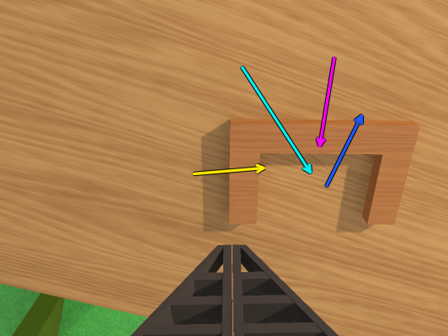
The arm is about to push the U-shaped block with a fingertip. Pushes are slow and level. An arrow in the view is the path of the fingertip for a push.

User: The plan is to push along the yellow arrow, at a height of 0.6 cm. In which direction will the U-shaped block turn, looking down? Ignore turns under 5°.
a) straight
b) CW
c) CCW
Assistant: a
